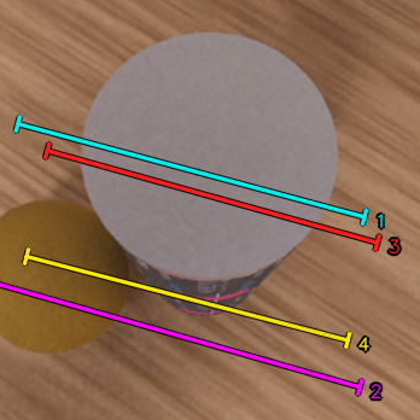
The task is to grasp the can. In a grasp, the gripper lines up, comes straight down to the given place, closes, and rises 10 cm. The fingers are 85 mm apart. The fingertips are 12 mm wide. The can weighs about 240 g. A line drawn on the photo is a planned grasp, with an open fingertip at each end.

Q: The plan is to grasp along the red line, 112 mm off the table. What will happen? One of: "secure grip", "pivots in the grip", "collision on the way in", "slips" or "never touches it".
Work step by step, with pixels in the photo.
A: Open fingertips: (47, 150) and (377, 242)
Way in: clear.
The fingers overlap it by 22 mm from their tips.
Width at the pads: 52 mm
Once gripped, the pads press on it head-on.
Weight: about 240 g
Center of mass: (205, 226), 3 mm horizontally from the middle of where it's gripped
The pads can hold that.
Answer: secure grip
